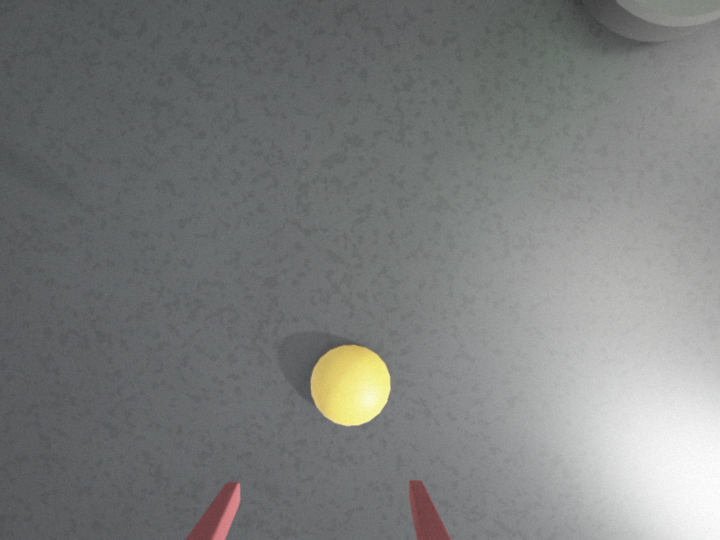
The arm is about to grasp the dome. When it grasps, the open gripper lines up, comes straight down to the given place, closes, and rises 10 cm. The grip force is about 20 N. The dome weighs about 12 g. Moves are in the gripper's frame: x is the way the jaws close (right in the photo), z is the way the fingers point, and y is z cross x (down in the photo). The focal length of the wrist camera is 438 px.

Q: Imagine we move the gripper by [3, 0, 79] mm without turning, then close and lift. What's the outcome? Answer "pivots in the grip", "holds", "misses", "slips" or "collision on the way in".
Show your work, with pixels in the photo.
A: Open fingertips: [286, 394] and [395, 393]
Their height above the table: 14 mm
Way in: clear.
The fingers overlap it by 7 mm from their tips.
They meet a corner or a slope.
That's too steep for friction to hold.
Answer: slips
